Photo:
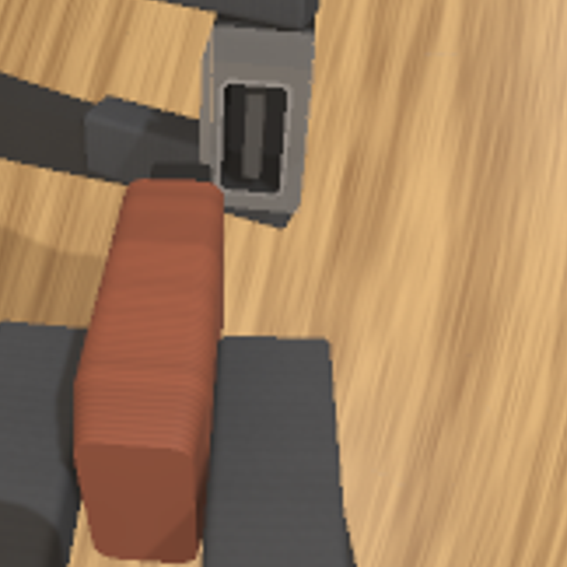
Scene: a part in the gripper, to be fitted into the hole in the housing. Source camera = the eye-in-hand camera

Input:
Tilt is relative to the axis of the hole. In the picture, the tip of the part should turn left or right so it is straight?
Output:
right

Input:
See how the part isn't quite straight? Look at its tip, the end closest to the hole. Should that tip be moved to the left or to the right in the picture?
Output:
Right

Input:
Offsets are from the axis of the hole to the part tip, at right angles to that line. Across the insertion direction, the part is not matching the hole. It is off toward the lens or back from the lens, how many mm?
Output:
Back from the lens, 11.0 mm.

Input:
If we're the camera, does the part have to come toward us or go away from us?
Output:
toward us

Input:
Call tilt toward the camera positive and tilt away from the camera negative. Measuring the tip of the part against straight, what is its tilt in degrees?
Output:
-3°

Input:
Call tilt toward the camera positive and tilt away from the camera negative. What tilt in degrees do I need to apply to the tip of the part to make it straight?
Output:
+3°

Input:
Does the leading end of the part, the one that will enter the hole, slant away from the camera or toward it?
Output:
away

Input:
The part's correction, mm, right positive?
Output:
6.5 mm

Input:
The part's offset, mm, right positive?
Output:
-6.5 mm
